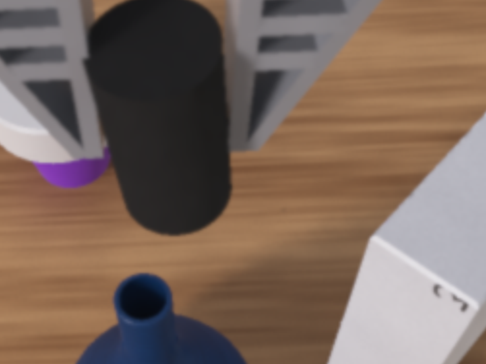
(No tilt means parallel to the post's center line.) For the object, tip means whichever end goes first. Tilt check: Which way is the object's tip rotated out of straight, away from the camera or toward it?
The tip is rotated 2.5° away from the camera.

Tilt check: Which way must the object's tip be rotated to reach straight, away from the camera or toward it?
The tip must be rotated 2.5° toward the camera.

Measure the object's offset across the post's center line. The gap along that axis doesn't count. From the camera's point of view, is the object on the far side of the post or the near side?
The near side

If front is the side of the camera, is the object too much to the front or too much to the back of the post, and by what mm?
Too much to the front, 1.8 mm.

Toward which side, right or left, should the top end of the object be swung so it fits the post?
right

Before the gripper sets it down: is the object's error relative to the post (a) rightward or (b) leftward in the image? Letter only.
a

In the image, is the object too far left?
No

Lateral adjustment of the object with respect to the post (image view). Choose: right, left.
Left
